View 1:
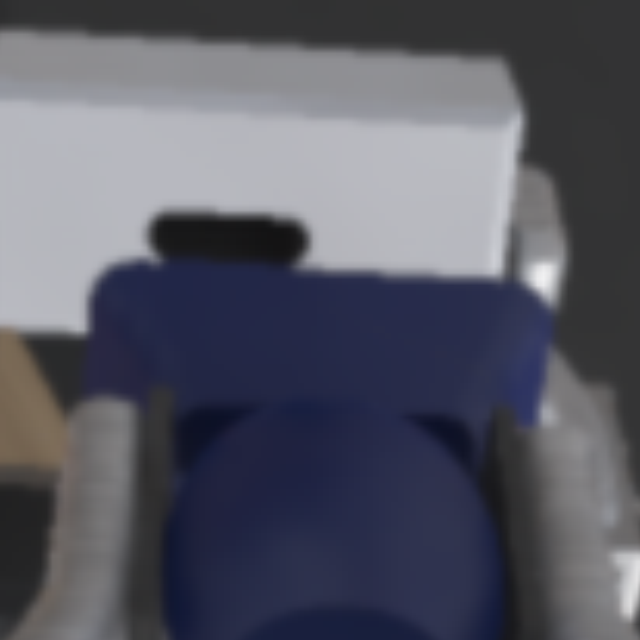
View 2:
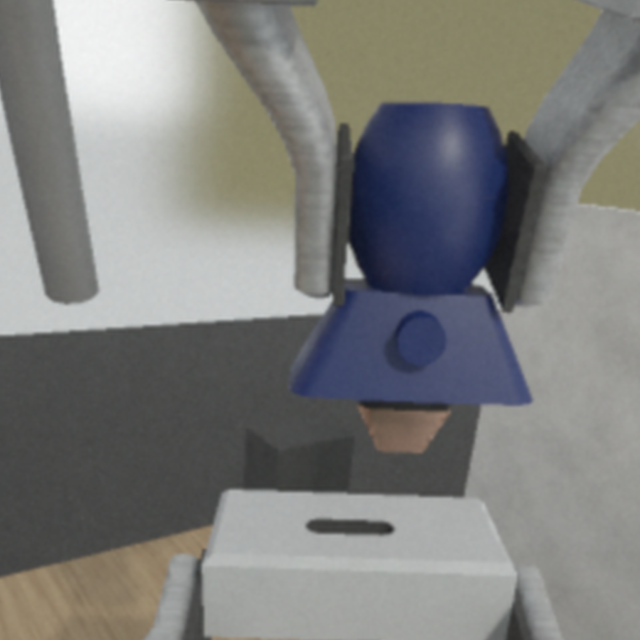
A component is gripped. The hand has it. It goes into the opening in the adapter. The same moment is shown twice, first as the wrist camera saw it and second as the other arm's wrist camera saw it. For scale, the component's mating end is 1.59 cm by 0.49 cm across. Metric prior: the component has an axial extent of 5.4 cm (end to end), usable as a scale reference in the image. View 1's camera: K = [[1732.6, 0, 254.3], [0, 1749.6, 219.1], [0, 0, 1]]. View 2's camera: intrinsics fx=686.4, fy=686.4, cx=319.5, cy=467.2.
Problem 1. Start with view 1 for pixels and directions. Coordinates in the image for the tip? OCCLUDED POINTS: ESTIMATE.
[311, 310]
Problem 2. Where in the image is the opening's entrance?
[228, 238]
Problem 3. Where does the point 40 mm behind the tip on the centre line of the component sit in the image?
[329, 565]
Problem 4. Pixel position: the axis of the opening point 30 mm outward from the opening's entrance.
[222, 386]
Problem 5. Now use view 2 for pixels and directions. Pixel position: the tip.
[400, 448]
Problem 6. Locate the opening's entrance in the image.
[350, 527]
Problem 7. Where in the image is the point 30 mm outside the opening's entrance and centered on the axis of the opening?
[360, 371]
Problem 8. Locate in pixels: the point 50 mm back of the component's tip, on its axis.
[431, 135]
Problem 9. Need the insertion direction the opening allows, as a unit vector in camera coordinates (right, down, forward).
[-0.04, 0.91, 0.42]
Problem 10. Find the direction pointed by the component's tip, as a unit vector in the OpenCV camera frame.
[-0.04, 0.91, 0.42]
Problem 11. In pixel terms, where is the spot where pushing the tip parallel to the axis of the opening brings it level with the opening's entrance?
[392, 527]
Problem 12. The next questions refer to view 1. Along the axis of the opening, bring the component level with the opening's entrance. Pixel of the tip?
[306, 238]
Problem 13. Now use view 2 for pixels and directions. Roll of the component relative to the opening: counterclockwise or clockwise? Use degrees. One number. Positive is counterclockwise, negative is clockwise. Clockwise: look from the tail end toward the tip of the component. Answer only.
0
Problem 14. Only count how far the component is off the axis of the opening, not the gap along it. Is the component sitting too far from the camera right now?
Yes
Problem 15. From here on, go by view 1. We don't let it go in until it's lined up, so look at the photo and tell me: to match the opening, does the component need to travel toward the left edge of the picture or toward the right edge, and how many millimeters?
Toward the left edge, 7.9 mm
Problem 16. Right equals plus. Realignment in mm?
-7.9 mm
